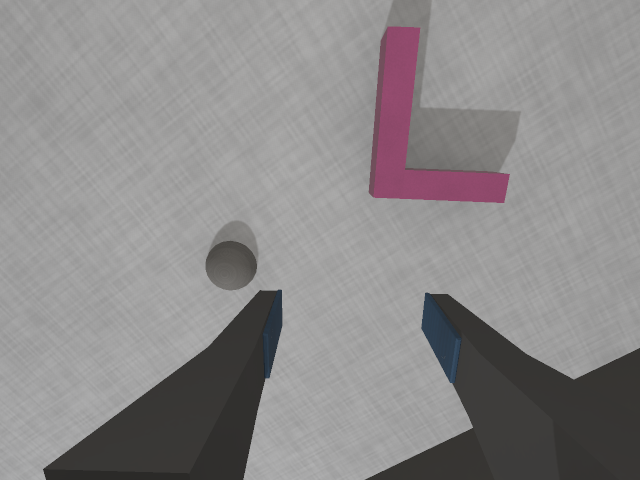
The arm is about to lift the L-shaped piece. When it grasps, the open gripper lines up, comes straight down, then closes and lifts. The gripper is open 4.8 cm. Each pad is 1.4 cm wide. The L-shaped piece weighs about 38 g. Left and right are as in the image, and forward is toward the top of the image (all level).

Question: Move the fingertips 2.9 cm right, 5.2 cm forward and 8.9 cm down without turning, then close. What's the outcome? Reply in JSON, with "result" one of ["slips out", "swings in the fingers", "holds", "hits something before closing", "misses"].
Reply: {"result": "holds"}

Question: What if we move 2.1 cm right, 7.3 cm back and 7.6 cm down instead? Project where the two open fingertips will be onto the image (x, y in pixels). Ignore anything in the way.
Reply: [335, 356] and [412, 357]

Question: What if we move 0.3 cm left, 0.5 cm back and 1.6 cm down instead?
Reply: [280, 300] and [402, 302]

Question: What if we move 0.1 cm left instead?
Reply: [279, 307] and [419, 310]

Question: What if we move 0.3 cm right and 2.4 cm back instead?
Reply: [293, 368] and [426, 371]

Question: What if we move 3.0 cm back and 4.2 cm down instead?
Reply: [295, 321] and [392, 323]

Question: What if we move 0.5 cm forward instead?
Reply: [281, 293] and [424, 296]

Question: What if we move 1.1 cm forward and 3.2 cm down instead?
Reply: [291, 248] and [403, 251]
